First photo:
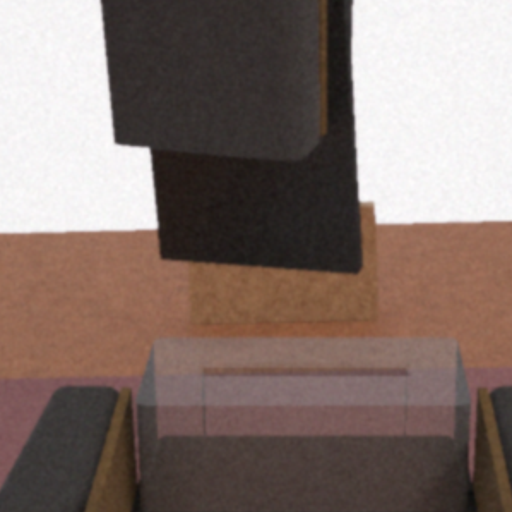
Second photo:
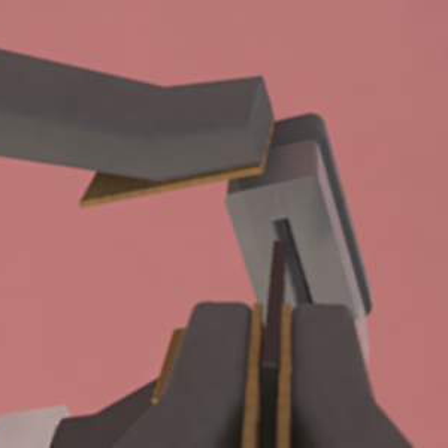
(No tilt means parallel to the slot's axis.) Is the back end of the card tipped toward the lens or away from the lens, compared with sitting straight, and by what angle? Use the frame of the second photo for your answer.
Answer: Toward the lens, 2.9°
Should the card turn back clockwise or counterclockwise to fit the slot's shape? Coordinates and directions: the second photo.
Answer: counterclockwise
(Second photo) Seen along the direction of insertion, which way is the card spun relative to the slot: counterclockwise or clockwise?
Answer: It's spun clockwise.
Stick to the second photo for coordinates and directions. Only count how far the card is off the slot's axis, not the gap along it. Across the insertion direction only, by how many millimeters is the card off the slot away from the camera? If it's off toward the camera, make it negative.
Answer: -4 mm
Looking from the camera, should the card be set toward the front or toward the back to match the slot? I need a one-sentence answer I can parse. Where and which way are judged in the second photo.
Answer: It should be set toward the back.
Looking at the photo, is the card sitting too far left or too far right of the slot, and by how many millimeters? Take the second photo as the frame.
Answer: Too far left, 3 mm
